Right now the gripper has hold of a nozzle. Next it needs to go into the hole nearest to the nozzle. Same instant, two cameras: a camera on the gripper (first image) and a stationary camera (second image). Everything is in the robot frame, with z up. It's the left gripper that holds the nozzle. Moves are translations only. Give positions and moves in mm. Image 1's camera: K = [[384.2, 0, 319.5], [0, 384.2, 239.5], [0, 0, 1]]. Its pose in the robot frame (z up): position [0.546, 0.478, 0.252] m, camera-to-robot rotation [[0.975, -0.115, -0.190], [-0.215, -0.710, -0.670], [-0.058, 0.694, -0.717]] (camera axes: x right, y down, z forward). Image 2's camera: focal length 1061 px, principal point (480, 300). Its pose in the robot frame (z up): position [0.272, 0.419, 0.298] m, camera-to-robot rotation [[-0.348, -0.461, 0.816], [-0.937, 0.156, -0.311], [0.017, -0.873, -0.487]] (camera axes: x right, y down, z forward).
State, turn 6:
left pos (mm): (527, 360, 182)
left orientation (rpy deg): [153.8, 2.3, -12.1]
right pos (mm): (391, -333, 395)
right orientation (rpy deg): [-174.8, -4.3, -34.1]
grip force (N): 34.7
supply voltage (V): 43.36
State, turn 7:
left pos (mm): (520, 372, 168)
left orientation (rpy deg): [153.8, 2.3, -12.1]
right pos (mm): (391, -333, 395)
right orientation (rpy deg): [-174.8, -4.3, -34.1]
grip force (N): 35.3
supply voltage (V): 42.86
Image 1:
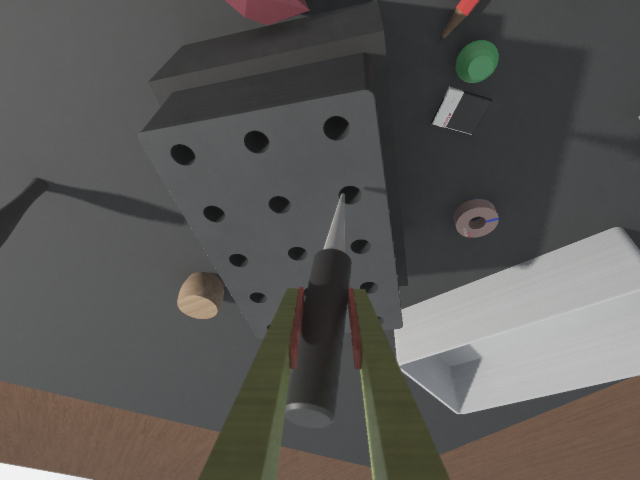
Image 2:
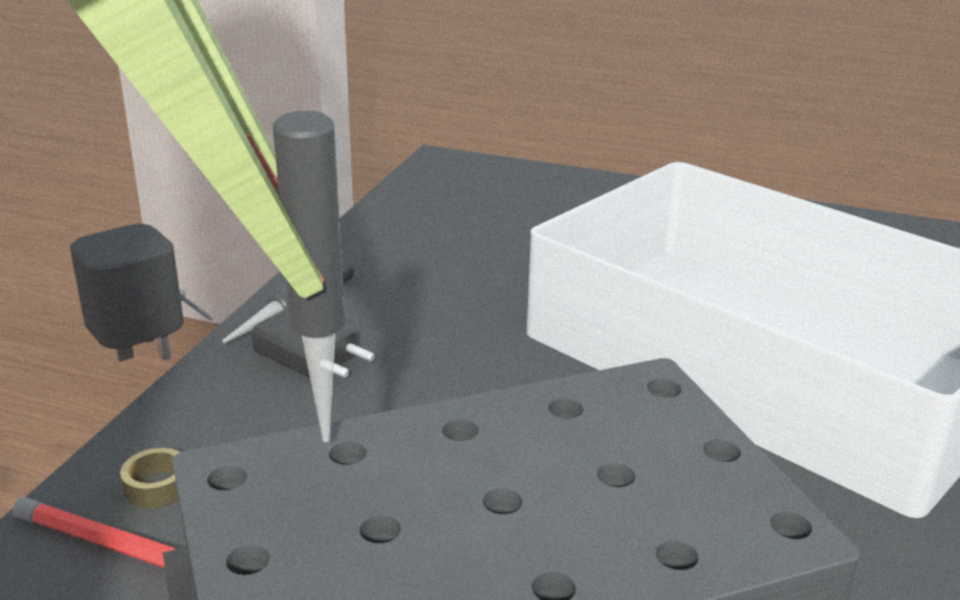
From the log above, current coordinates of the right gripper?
(391, -333, 395)

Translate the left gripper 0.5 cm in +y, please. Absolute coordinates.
(520, 377, 168)
